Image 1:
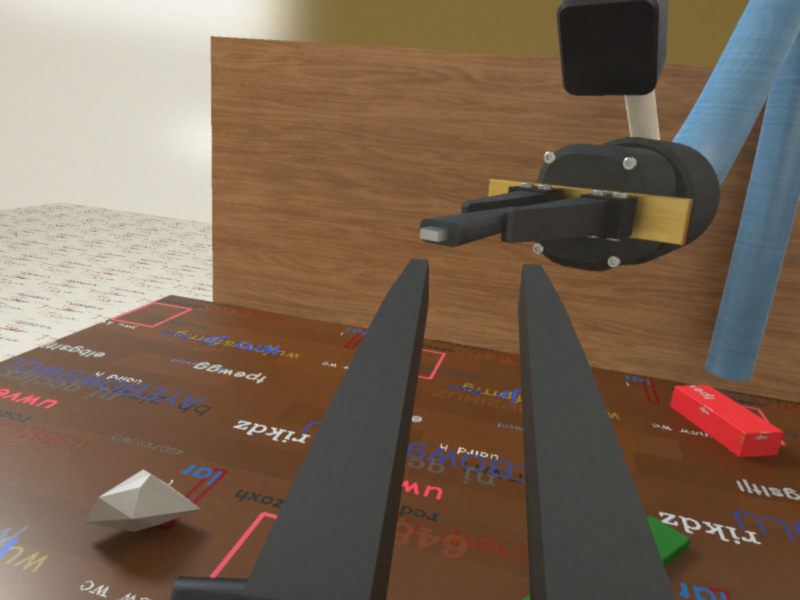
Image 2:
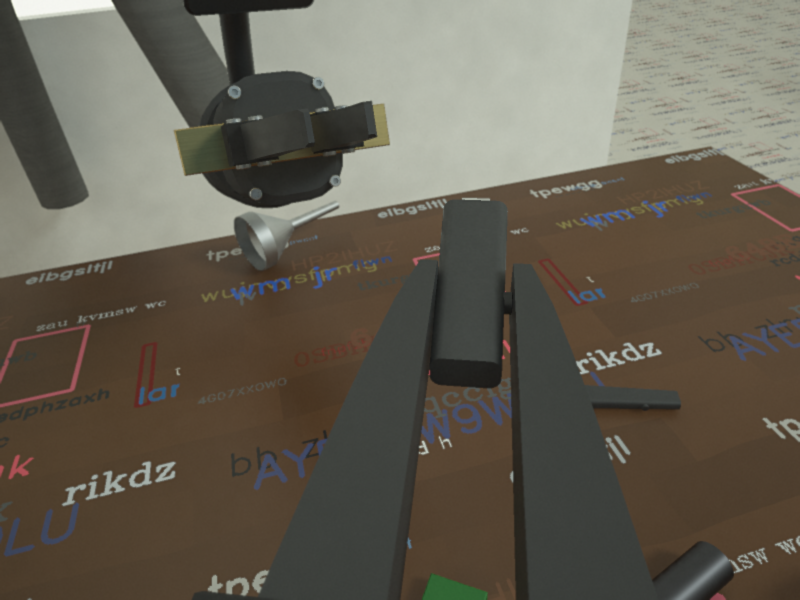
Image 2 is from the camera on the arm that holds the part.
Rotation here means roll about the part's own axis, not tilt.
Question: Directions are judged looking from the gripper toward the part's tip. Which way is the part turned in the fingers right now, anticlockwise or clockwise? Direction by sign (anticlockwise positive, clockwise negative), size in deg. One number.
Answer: 0
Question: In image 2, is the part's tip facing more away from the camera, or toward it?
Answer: away
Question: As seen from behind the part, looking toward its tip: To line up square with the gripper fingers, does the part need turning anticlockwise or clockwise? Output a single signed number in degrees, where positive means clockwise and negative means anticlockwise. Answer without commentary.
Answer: 0
